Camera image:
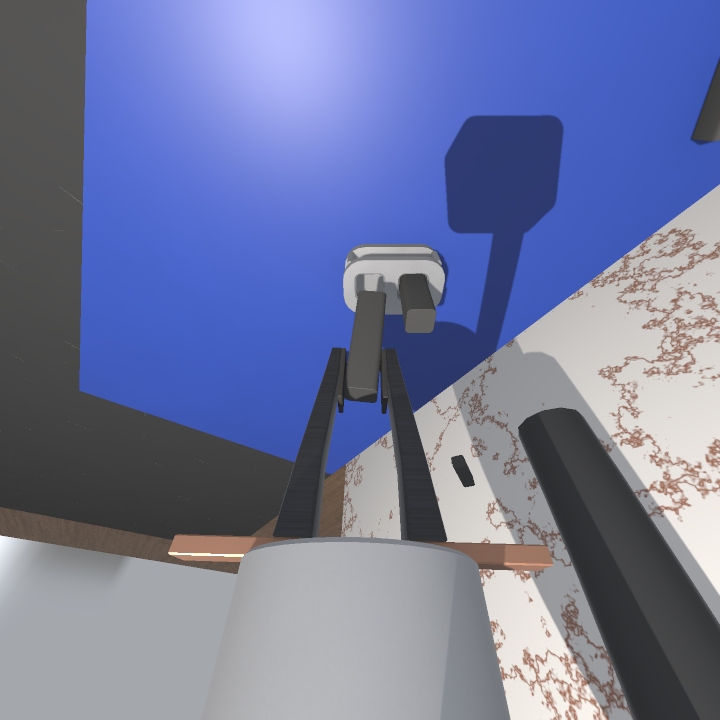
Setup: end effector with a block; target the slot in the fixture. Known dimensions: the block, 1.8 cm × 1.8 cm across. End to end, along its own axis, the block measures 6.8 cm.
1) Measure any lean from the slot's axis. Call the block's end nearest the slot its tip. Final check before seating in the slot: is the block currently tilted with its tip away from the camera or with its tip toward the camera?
It is tilted with its tip 17° toward the camera.
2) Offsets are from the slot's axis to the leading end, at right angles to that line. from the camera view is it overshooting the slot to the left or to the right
to the right
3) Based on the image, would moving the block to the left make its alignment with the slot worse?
No
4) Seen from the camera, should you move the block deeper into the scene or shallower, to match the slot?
Deeper
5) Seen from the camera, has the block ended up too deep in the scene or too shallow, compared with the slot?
Too shallow
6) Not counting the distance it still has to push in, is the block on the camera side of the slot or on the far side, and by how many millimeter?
On the camera side, 5.5 mm.
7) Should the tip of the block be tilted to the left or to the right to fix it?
The tip should be tilted to the left.
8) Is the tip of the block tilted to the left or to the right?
The tip is tilted to the right.
